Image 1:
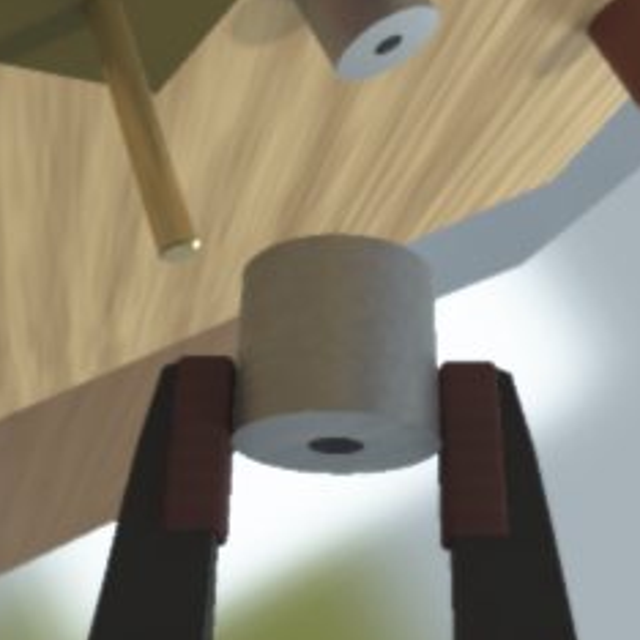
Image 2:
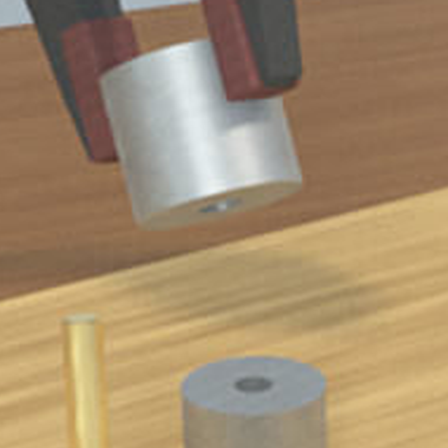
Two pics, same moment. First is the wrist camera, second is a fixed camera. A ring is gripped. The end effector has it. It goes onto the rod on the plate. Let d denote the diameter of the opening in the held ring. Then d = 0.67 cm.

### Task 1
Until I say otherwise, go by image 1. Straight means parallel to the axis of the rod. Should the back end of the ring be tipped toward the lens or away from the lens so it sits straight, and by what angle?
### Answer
Away from the lens, 4°

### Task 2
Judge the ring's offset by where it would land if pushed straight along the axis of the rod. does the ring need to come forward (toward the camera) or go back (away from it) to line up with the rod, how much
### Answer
back, 10.5 mm

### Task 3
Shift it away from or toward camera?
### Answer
Away

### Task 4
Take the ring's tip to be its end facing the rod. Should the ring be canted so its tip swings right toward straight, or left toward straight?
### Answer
Left

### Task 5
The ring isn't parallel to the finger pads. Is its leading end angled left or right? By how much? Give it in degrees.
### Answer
0°
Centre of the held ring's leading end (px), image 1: [338, 279]
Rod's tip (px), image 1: [179, 253]
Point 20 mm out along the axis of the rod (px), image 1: [219, 380]
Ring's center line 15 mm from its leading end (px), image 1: [336, 391]
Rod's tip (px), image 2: [81, 317]
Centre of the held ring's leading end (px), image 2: [220, 206]
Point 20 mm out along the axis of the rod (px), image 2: [73, 181]
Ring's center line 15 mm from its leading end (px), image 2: [194, 106]
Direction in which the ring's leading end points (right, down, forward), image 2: [0.26, 0.97, -0.04]
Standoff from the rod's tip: 16.3 mm
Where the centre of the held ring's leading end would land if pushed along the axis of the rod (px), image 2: [226, 317]
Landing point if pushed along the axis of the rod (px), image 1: [298, 175]
